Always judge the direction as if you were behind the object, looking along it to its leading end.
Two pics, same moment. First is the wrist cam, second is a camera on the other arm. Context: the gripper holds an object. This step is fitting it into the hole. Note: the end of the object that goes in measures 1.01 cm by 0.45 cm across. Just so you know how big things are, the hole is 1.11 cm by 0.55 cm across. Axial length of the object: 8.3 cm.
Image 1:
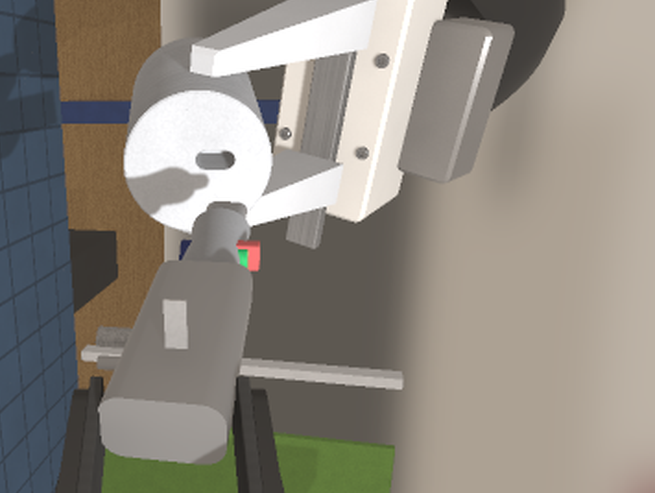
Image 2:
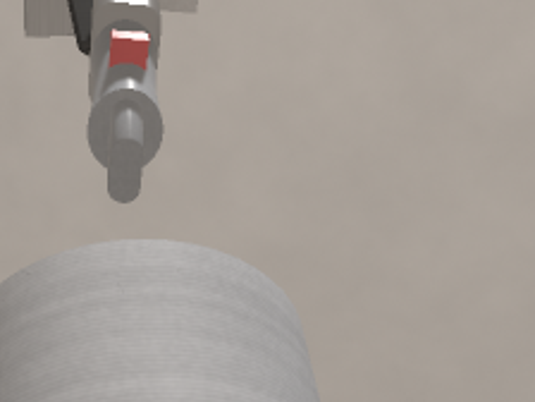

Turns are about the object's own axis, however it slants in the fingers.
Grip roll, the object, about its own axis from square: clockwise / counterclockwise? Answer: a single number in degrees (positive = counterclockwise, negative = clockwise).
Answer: 2
